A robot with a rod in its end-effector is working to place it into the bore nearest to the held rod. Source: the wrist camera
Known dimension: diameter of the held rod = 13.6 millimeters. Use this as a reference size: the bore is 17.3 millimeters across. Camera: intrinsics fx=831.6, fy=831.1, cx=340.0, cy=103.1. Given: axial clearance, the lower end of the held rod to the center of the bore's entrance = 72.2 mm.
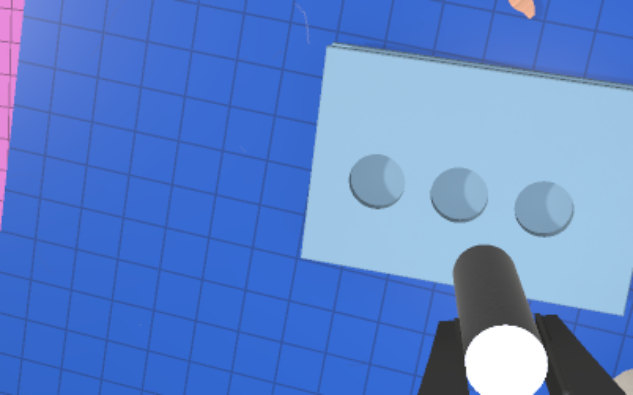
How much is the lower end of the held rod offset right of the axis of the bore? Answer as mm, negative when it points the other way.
6.8
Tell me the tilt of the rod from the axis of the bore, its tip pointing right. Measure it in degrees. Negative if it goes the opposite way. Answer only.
-4
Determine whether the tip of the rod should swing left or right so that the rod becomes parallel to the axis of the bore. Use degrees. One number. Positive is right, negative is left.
4
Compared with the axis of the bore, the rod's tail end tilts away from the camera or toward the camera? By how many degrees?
1° toward
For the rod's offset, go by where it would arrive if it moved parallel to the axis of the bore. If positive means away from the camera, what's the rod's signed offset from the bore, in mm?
-3.0 mm
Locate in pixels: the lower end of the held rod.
(484, 274)
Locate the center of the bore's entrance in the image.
(459, 195)
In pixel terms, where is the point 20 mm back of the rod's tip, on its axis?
(493, 310)
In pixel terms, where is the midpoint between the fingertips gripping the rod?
(498, 337)
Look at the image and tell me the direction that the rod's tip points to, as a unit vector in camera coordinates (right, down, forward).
[0.09, -0.14, 0.99]
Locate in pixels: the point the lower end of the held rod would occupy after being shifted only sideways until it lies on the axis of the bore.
(452, 286)
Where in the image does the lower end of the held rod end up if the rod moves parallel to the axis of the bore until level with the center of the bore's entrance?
(482, 186)
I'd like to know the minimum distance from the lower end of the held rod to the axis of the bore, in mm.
7.4
